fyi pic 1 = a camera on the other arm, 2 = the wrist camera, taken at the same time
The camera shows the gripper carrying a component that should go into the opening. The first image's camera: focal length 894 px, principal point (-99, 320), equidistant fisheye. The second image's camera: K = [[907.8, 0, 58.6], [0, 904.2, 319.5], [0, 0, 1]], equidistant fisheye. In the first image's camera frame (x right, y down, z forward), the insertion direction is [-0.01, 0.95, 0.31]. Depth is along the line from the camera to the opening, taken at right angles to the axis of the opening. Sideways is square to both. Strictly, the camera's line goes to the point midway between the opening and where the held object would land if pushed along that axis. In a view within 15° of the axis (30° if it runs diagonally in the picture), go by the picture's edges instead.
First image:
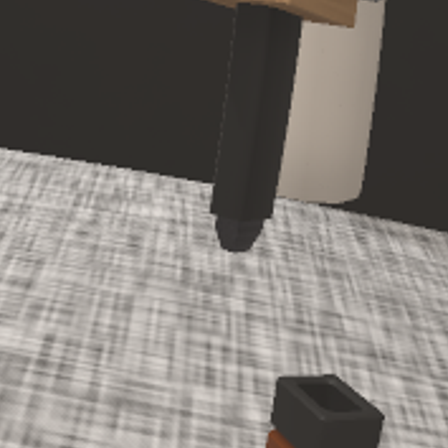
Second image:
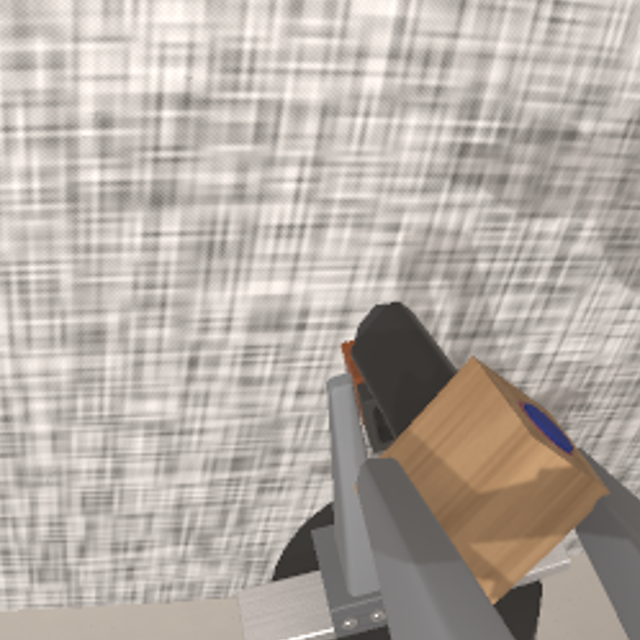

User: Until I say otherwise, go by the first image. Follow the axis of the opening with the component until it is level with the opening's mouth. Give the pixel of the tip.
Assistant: (228, 315)
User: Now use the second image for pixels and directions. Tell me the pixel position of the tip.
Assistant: (371, 318)
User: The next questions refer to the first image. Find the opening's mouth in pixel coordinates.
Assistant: (330, 394)
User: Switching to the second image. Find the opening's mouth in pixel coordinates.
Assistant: (390, 423)
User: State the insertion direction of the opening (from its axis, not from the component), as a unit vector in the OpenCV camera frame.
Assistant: [0.05, -0.51, 0.86]
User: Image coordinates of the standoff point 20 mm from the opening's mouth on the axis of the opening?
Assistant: (415, 487)
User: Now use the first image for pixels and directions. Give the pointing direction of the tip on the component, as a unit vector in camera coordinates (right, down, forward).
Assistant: [-0.09, 0.95, 0.31]
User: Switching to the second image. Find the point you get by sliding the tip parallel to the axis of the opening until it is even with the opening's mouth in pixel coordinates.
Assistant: (357, 288)
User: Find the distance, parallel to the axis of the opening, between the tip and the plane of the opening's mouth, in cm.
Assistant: 1.07 cm
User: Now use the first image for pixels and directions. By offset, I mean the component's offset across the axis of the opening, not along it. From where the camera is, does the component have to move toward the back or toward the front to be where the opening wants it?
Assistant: front
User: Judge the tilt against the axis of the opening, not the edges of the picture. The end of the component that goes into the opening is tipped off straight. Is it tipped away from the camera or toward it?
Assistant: toward
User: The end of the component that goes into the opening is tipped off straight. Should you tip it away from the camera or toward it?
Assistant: away
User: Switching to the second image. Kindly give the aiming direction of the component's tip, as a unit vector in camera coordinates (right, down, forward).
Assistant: [-0.03, -0.49, 0.87]
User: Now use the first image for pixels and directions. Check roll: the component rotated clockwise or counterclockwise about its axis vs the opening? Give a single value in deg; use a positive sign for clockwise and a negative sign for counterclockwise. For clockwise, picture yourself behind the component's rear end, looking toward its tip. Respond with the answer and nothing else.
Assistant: +53
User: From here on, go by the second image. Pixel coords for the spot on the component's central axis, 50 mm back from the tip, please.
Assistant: (488, 505)
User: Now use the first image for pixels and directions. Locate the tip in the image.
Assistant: (235, 249)
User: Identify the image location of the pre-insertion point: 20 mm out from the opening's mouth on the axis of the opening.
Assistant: (353, 241)
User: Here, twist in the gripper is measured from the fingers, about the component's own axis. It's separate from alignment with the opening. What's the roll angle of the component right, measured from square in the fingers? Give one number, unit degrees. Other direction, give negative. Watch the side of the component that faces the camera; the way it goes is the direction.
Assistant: -32
